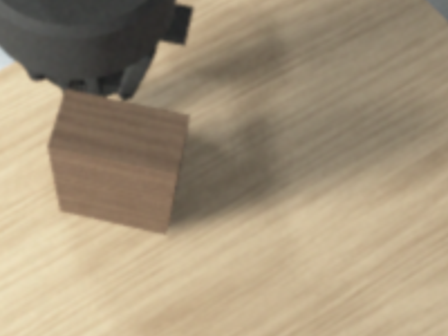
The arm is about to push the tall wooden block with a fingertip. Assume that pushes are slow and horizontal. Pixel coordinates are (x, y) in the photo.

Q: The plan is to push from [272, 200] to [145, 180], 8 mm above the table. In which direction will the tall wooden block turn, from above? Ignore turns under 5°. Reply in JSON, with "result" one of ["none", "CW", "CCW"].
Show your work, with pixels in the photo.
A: In the photo, it goes mostly left.
The center of mass is at [119, 167]. Projected to the push's height, it's at [119, 192].
The push's line passes above the center of mass.
Pushing left, above the center of mass, turns it counterclockwise.
Answer: {"result": "CCW"}
